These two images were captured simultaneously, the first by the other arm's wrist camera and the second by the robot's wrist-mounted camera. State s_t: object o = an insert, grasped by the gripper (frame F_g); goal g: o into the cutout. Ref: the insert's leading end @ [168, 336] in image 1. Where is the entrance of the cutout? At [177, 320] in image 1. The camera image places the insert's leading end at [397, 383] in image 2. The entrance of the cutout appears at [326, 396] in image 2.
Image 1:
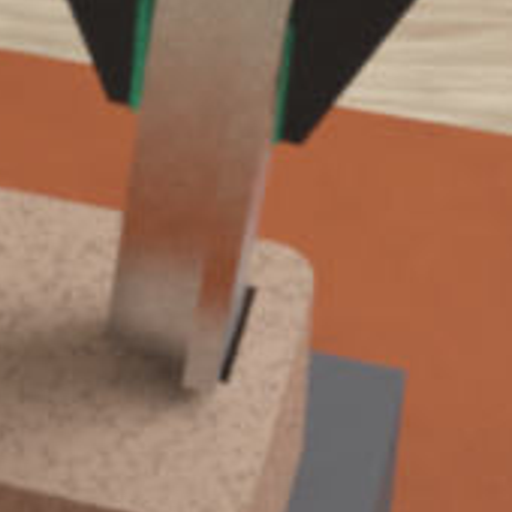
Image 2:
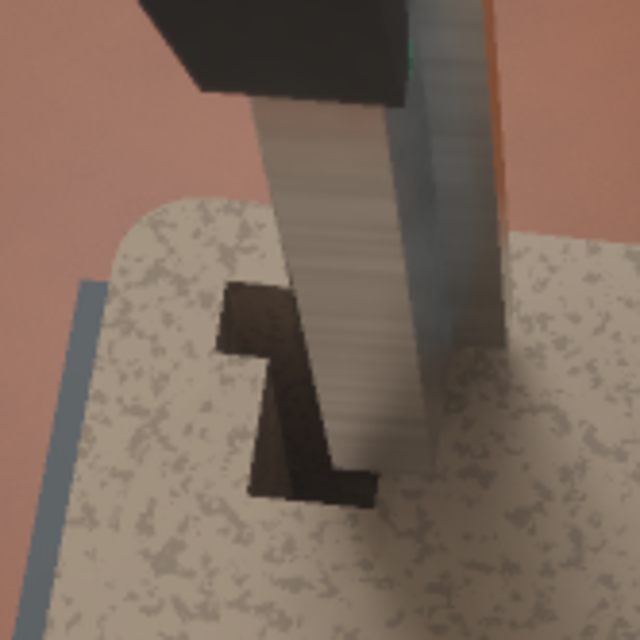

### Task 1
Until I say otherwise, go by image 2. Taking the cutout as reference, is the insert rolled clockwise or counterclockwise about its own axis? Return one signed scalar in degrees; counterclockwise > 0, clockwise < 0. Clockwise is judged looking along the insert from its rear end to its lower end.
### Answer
0
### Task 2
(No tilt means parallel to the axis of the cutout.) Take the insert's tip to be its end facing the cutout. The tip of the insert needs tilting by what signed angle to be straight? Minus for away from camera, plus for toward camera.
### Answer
-7°
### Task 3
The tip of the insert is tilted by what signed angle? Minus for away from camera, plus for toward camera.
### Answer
+7°
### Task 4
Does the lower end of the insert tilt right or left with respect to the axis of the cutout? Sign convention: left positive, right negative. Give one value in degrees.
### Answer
-3
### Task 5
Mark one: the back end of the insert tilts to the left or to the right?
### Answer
left
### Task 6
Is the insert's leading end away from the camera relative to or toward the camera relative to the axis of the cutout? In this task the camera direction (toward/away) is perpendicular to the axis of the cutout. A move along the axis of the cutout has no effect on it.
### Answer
Toward
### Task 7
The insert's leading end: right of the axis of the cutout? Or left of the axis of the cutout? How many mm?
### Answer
6 mm right
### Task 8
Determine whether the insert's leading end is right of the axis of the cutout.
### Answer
Yes
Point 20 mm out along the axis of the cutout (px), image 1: [179, 222]
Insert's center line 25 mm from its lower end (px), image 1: [192, 205]
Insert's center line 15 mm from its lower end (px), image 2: [378, 259]
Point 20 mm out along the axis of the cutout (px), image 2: [307, 256]
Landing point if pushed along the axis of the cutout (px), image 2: [399, 402]
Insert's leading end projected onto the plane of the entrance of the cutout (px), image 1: [168, 351]
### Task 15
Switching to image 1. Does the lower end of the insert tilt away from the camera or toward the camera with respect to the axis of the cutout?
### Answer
Toward
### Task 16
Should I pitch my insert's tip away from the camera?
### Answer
Yes.
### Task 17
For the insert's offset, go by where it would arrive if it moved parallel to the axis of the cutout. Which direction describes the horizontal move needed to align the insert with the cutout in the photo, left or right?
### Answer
Right
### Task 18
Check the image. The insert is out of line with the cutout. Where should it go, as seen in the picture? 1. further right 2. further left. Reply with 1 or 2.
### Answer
1
